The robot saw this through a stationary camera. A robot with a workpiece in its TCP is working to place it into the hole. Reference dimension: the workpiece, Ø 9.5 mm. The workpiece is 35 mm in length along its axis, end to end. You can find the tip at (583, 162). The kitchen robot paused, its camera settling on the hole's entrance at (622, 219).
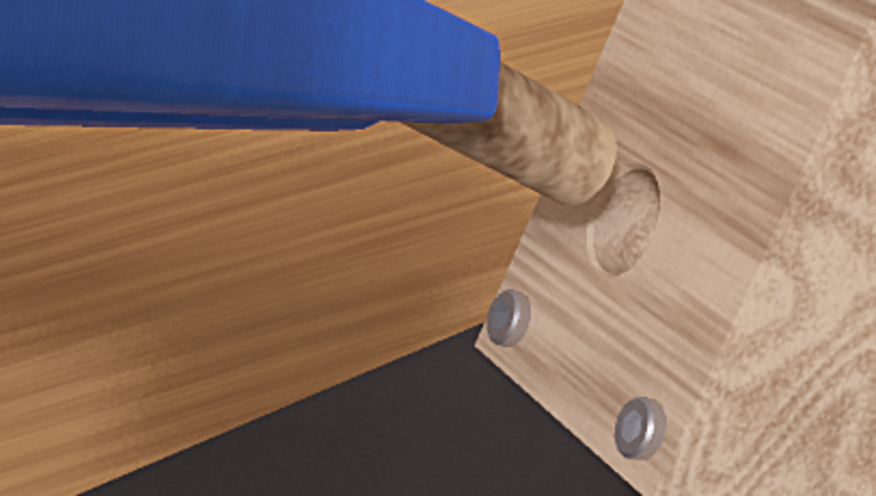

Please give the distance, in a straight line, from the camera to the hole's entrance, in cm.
22.9 cm
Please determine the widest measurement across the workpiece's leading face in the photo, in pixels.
84 px
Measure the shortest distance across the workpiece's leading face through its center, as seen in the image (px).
57 px
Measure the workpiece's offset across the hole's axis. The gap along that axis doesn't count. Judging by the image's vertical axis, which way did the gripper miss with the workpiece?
Up
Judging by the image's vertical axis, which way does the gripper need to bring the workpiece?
Down
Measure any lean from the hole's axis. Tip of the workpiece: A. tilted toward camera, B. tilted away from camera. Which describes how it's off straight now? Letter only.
B
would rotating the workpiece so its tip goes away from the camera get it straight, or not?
no
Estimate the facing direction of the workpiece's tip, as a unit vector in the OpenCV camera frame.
[0.64, 0.29, 0.71]
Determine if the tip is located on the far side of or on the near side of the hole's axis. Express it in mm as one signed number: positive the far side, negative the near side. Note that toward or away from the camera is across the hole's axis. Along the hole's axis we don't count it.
-6.5
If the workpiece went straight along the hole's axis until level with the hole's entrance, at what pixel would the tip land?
(669, 193)
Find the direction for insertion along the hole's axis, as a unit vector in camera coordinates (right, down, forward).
[0.79, 0.24, 0.56]
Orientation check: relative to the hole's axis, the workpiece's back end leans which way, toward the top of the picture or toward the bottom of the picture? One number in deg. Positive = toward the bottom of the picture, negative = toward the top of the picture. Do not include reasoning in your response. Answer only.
-6.1
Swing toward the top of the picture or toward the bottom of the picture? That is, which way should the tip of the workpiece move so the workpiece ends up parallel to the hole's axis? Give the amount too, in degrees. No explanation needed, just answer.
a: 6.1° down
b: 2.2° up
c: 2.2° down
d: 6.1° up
d
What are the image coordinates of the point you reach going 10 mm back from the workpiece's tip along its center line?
(517, 127)
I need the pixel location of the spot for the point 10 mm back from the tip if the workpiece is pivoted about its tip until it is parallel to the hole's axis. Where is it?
(502, 133)
